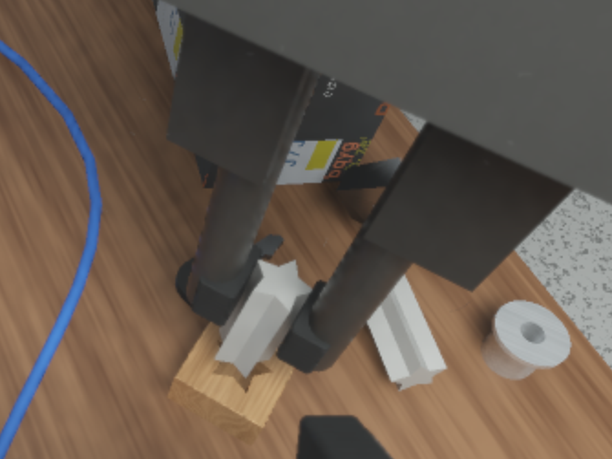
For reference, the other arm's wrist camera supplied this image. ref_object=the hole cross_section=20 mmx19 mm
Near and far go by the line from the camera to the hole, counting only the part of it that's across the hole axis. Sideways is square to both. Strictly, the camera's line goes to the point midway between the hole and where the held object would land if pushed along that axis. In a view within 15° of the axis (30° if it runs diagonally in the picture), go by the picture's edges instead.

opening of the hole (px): [240, 363]
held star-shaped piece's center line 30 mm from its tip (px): [272, 299]
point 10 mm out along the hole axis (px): [248, 348]
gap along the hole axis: 6.6 mm
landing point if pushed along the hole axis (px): [235, 361]
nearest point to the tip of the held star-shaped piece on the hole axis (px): [245, 353]
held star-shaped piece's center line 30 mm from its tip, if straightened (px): [265, 300]
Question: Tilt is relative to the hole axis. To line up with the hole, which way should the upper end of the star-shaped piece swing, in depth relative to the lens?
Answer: Toward the lens
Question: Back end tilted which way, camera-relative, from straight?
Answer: Away from the camera.
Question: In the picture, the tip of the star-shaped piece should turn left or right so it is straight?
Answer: right
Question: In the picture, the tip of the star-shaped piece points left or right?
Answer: left
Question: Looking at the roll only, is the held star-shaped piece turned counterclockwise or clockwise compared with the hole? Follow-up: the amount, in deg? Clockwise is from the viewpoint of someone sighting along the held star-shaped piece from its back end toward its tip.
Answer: 0°
